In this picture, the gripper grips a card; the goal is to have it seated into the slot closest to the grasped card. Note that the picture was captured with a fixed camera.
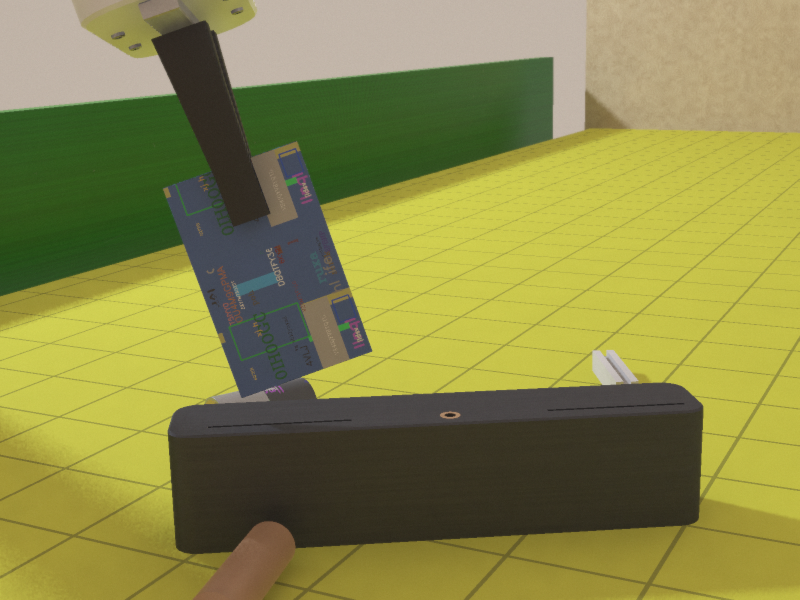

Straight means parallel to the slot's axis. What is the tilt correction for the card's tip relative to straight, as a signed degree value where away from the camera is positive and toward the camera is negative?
+8.7°
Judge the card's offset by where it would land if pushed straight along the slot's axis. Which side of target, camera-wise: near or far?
Far.
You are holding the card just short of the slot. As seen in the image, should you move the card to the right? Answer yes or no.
No
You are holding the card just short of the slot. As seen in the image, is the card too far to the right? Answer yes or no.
Yes
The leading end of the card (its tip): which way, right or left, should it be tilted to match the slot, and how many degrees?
Left, 17.5°
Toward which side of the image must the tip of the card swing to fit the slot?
Left
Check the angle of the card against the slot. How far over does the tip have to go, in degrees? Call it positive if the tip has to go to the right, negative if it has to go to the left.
-17.5°
